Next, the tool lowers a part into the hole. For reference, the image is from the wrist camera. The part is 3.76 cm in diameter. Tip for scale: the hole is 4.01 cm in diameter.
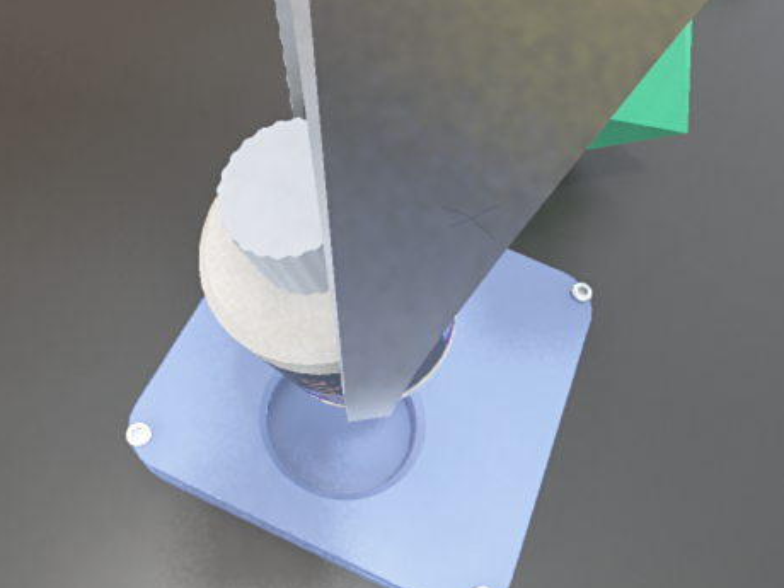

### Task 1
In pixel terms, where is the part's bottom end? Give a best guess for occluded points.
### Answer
(363, 321)

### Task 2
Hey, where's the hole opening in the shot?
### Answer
(343, 416)

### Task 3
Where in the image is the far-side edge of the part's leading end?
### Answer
(383, 246)

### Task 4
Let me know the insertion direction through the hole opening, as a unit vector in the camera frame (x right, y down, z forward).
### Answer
[-0.08, 0.37, 0.93]

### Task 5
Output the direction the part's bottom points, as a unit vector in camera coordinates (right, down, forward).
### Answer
[0.26, 0.20, 0.95]

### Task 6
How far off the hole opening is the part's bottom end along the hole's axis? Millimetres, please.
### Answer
36 mm

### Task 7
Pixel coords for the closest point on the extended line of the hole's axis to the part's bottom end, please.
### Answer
(365, 357)

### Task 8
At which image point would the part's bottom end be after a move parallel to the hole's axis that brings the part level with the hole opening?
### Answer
(342, 386)

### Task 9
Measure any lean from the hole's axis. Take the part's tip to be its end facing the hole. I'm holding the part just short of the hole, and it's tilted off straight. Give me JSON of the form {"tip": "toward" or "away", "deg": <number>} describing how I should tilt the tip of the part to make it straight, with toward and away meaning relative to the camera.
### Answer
{"tip": "toward", "deg": 16}

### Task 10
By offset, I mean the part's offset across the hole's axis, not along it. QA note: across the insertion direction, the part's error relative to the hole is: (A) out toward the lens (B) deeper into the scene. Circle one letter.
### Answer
B

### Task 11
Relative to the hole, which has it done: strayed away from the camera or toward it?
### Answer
away

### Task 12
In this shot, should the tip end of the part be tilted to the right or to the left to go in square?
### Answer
It should be tilted to the left.

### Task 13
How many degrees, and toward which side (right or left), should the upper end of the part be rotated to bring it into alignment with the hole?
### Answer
15° to the right
